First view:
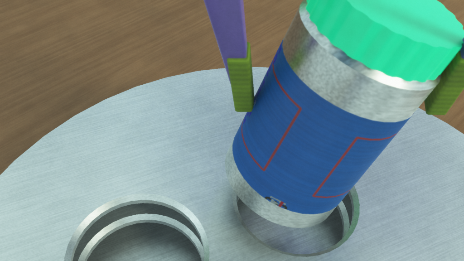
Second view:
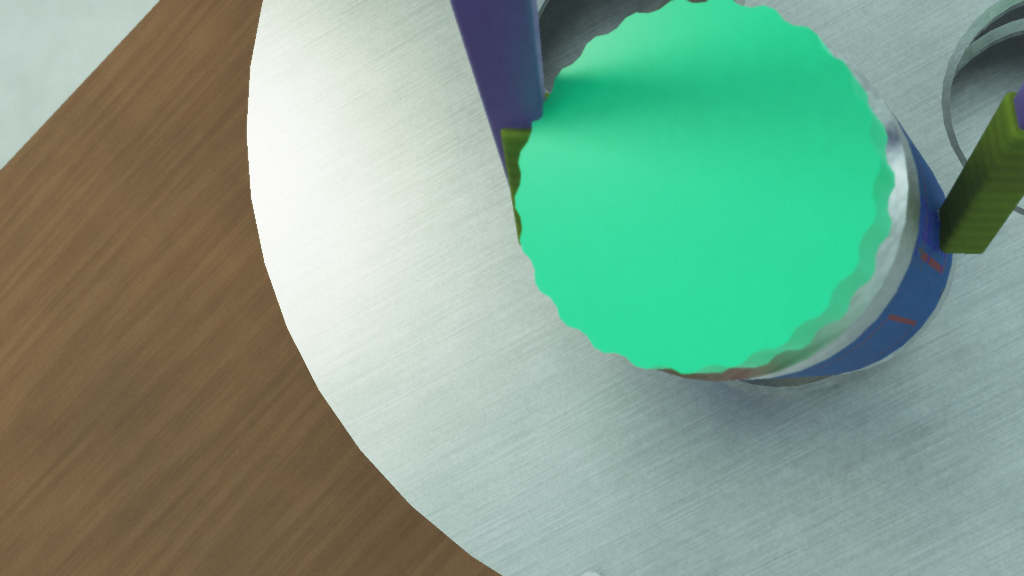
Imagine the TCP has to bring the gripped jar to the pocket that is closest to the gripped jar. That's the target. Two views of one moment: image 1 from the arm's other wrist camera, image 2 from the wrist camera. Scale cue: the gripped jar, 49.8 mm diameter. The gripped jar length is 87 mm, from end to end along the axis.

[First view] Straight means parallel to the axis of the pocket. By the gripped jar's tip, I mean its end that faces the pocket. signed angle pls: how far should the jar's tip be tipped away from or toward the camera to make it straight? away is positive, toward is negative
+11°

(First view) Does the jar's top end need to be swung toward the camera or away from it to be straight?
The top end needs to be swung toward the camera.

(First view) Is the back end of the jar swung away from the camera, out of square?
Yes

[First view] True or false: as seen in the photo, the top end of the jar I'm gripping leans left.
False

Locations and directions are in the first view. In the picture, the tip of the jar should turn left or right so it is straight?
right

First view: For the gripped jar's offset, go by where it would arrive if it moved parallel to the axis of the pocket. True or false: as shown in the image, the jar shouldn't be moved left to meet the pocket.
True
